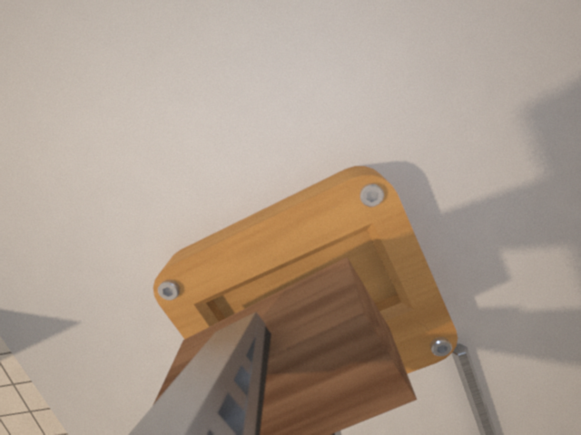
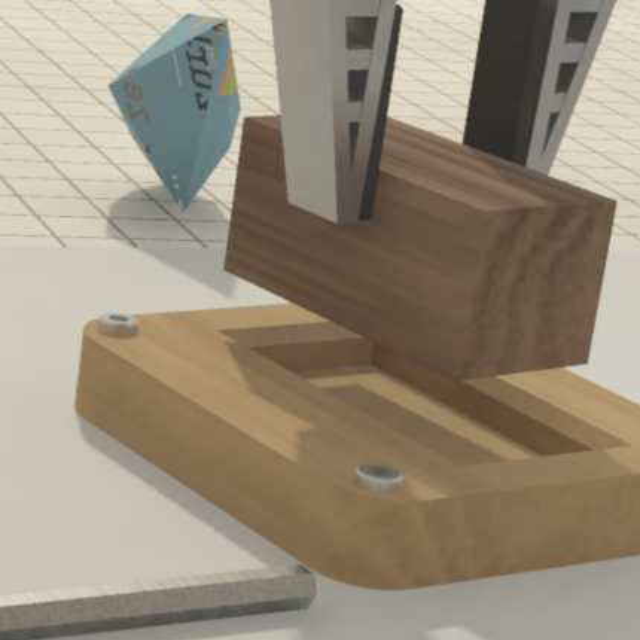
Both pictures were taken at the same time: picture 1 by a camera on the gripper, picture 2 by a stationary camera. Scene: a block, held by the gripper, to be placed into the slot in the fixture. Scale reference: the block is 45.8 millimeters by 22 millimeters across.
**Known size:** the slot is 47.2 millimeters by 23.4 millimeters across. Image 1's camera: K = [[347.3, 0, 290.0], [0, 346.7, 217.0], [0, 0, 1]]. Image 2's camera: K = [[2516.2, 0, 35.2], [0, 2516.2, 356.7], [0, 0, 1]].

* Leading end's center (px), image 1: [284, 333]
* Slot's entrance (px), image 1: [303, 306]
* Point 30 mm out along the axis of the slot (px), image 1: [305, 402]
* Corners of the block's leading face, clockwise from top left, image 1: [183, 339], [347, 256], [389, 327], [232, 398]
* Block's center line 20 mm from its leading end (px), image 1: [280, 402]
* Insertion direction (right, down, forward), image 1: [0.02, -0.34, 0.94]
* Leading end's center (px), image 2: [398, 315]
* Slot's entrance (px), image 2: [416, 385]
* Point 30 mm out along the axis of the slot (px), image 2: [452, 157]
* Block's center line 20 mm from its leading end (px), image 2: [422, 165]
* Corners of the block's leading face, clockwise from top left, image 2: [223, 270], [349, 259], [587, 364], [456, 381]
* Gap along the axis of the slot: 7.7 mm
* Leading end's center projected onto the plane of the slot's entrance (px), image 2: [390, 372]
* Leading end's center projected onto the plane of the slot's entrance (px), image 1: [285, 314]
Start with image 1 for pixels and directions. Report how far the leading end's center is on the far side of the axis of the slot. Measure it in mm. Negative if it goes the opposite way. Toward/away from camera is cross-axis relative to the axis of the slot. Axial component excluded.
2.6
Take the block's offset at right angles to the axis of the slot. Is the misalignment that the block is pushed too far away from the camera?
Yes
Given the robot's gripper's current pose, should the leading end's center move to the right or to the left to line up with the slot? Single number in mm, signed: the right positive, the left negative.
4.5
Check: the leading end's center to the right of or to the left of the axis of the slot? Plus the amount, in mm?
Left, 4.5 mm
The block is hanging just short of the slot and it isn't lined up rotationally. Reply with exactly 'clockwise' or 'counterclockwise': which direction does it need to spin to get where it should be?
clockwise
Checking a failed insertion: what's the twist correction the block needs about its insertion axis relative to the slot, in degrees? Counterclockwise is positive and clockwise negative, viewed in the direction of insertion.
-3°
